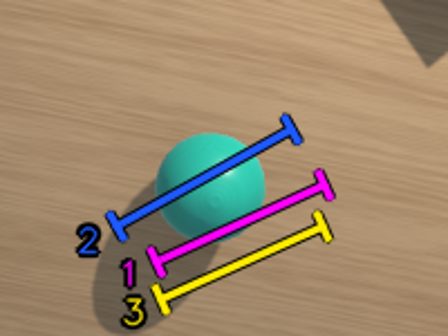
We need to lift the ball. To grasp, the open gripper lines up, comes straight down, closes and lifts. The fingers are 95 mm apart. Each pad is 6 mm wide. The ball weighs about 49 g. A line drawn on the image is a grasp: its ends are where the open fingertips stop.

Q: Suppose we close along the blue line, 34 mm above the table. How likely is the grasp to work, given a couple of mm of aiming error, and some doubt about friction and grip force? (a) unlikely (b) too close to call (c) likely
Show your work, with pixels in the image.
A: Open fingertips: [116, 226] and [291, 129]
Way in: clear.
The fingers overlap it by 20 mm from their tips.
Width at the pads: 49 mm
Once gripped, the pads press on it about 15° from head-on.
Weight: about 49 g
Center of mass: [209, 188], 7 mm horizontally from the middle of where it's gripped
The pads can hold that.
Answer: c
